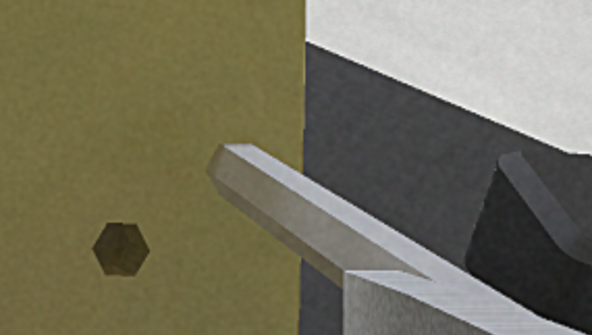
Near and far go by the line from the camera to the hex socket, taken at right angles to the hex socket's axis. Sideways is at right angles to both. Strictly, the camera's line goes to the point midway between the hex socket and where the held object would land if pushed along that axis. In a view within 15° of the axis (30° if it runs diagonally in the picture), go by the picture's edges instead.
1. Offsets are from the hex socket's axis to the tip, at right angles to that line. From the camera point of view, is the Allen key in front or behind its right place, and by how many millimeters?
Behind, 6.4 mm

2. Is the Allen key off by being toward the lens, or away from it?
Away from the lens, 6.4 mm.

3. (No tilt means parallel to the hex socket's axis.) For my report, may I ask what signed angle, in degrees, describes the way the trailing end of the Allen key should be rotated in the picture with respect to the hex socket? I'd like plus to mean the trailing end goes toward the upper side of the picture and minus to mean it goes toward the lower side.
+7.2°

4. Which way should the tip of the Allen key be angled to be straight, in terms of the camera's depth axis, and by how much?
Toward the camera, 2.7°

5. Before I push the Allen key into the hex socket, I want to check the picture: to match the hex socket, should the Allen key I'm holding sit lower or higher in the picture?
lower

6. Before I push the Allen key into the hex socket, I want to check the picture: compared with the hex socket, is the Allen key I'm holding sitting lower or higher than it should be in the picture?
higher

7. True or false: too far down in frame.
False

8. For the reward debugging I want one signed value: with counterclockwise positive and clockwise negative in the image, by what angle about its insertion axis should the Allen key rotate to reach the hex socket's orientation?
-3.7°
